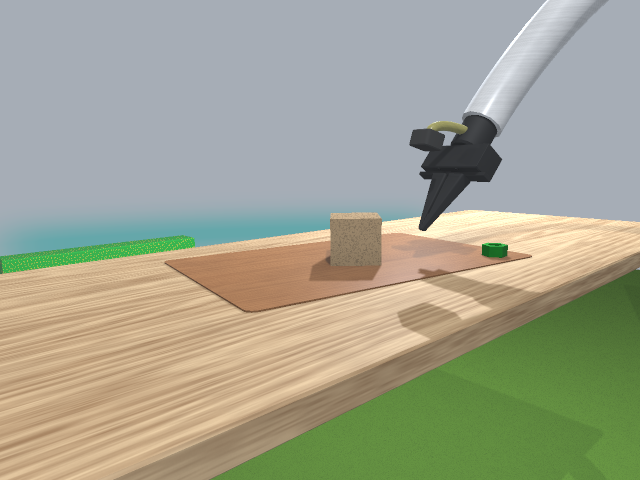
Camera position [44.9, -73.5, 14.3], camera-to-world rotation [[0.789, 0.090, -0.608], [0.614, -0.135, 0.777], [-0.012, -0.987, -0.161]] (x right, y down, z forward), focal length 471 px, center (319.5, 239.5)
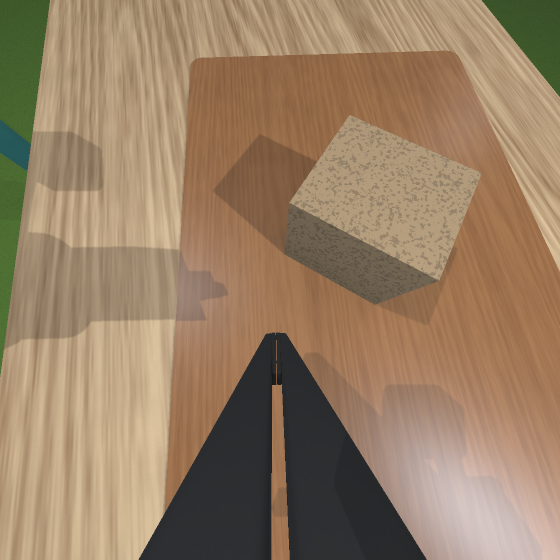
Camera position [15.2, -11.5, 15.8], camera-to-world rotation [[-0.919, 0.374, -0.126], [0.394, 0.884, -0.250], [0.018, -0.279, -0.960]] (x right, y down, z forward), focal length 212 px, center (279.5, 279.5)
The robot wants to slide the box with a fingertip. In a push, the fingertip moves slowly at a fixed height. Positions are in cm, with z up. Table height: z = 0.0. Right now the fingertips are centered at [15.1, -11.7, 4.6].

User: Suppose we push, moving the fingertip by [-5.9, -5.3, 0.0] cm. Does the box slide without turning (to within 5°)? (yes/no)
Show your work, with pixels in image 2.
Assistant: The push goes from [276, 337] to [331, 214].
In image 2, it goes mostly up.
The center of mass is at [363, 221]. Projected to the push's height, it's at [371, 210].
The push's line passes left of the center of mass.
Pushing up, left of the center of mass, turns it clockwise.
Answer: no

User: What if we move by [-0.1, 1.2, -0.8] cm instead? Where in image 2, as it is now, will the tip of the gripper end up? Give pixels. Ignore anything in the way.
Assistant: [286, 357]

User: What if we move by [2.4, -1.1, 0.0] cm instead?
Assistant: [225, 336]

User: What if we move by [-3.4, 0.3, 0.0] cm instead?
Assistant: [337, 316]
